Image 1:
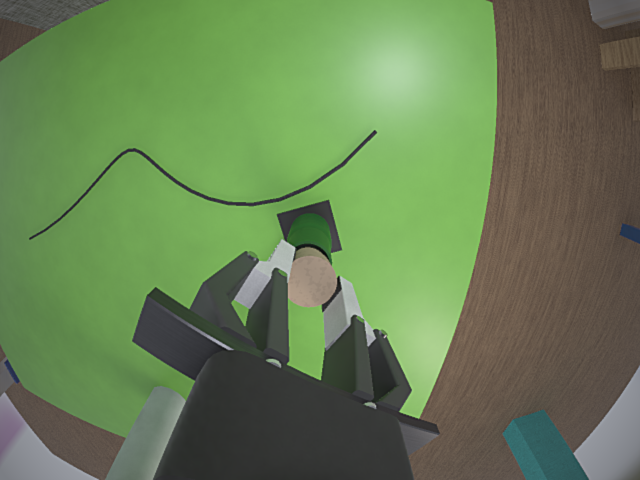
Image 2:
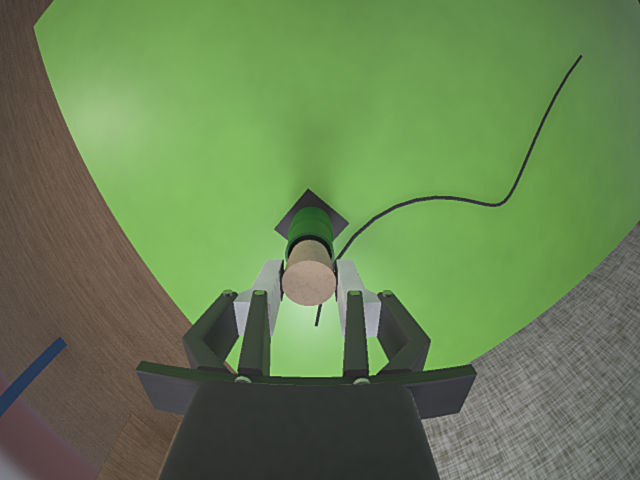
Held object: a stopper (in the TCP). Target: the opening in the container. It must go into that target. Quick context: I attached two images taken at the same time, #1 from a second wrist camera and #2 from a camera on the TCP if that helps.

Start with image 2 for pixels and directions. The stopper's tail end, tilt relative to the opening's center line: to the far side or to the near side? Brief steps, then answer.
If it were straight, the stopper would be seen about 21° from end-on
It's seen about 28° from end-on
Its tail end leans 28 - 21 = 7° to the far side, so its leading end points to the near side
Answer: Far side
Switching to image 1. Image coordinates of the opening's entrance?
(307, 264)
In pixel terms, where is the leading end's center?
(307, 265)
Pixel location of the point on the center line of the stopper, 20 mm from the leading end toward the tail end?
(308, 274)
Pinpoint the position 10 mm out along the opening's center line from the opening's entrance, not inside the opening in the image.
(307, 270)
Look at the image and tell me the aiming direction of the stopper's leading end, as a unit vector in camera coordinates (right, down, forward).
[-0.06, -0.22, 0.97]
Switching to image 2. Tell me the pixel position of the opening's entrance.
(309, 255)
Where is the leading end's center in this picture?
(309, 256)
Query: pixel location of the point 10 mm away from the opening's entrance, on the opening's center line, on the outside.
(309, 261)
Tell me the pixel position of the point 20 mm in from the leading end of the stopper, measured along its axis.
(309, 272)
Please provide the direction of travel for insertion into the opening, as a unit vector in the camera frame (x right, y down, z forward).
[0.00, -0.32, 0.95]
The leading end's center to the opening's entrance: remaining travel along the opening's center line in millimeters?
1.6 mm
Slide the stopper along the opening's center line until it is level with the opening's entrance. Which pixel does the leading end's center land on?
(309, 256)
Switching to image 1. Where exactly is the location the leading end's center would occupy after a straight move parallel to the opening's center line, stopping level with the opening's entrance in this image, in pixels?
(307, 264)
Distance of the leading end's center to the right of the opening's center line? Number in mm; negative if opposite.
0.0
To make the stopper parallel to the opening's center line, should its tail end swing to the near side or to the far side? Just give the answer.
Far side
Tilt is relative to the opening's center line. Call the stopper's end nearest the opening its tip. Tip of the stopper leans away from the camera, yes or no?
Yes
